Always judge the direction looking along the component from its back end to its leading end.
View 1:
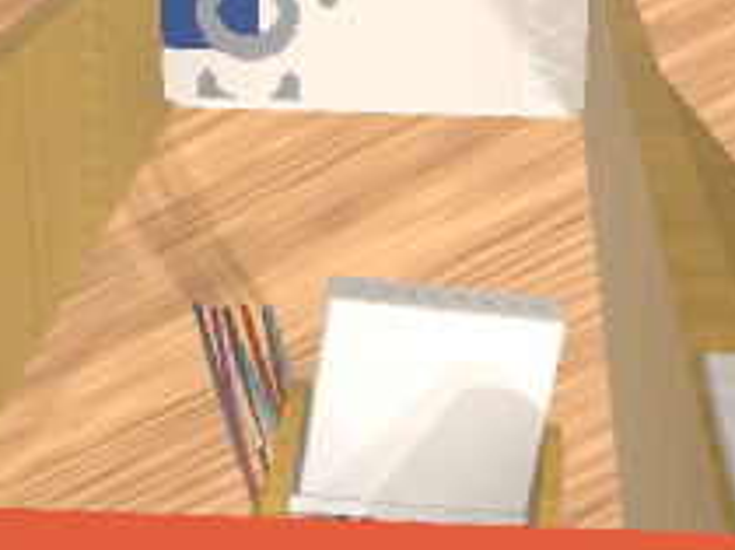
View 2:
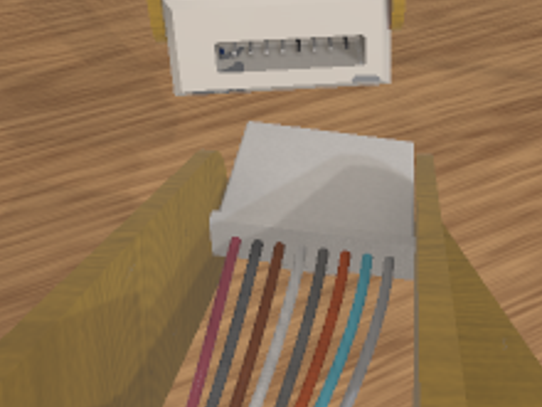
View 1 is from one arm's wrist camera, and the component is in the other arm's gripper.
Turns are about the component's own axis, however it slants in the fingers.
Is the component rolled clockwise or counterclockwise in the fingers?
clockwise
